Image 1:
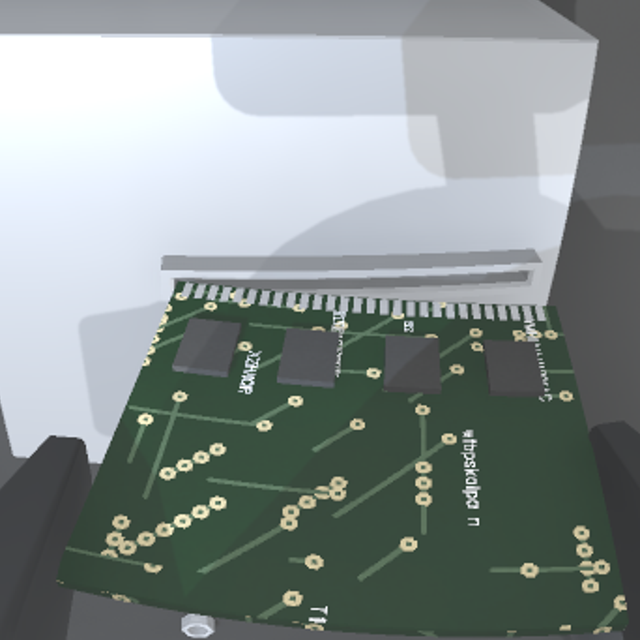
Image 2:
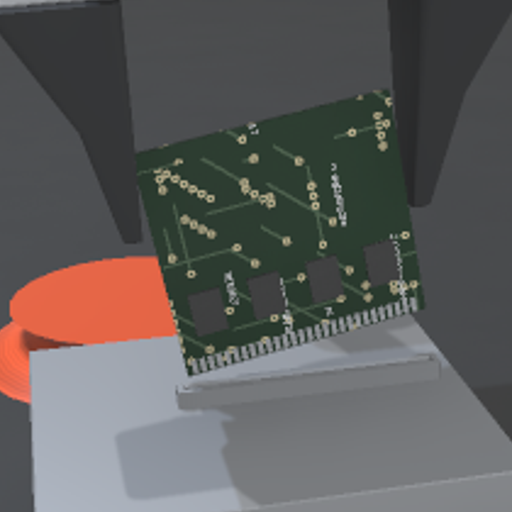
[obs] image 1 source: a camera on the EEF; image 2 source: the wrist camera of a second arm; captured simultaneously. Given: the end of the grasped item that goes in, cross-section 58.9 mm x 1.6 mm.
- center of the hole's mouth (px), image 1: (358, 285)
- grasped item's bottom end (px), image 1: (367, 301)
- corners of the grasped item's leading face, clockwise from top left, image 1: (183, 280), (550, 304), (547, 313), (184, 289)
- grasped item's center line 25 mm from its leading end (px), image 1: (359, 418)
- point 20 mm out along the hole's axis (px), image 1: (377, 366)
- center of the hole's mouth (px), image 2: (310, 372)
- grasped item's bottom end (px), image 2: (308, 341)
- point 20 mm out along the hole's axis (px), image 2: (308, 293)
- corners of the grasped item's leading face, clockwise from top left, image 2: (191, 373), (420, 307), (422, 310), (192, 376)
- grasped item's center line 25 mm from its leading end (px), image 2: (288, 246)
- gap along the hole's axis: 7.1 mm
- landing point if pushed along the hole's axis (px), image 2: (309, 368)
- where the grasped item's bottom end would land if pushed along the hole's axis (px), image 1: (360, 275)
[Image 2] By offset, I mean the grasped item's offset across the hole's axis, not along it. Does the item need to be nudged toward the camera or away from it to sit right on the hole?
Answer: Toward it
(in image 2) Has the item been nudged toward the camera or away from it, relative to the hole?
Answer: Away from it
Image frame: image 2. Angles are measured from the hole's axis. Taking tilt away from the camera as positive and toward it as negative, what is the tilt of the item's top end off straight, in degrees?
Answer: -4°
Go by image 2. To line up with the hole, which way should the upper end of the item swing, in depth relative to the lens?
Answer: Away from the lens
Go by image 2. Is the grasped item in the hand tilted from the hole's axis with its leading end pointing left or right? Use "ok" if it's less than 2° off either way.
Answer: right
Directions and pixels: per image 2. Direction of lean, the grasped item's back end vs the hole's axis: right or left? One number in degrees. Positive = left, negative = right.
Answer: +10
